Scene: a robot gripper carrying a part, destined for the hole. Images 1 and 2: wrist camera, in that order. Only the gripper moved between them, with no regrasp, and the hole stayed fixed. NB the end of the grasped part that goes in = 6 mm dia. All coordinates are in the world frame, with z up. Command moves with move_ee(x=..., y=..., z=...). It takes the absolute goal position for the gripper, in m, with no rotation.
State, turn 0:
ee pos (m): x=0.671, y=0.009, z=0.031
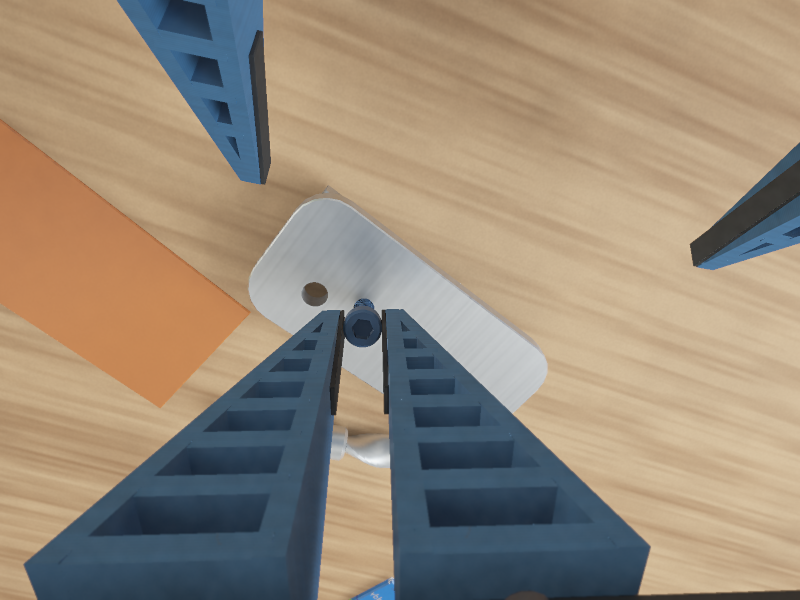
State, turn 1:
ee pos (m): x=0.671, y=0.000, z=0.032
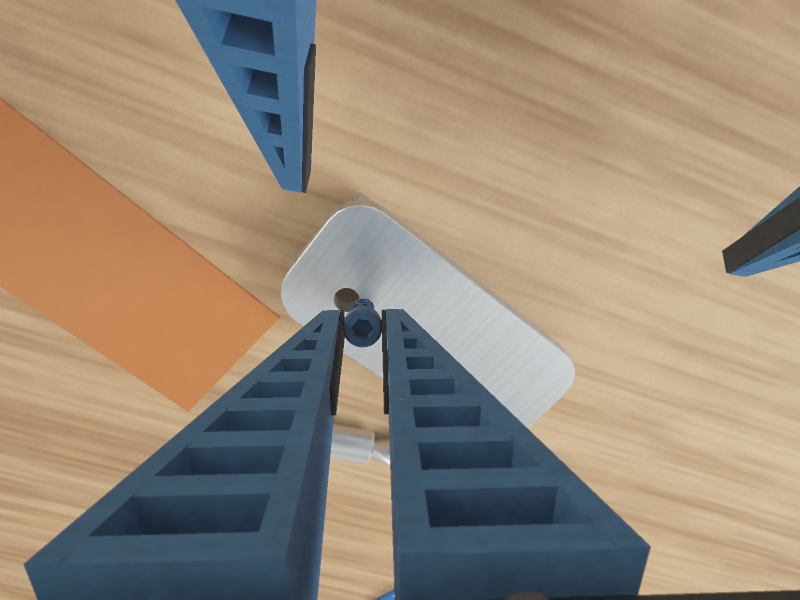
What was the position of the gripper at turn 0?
x=0.671, y=0.009, z=0.031

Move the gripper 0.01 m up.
move_ee(x=0.671, y=0.000, z=0.042)
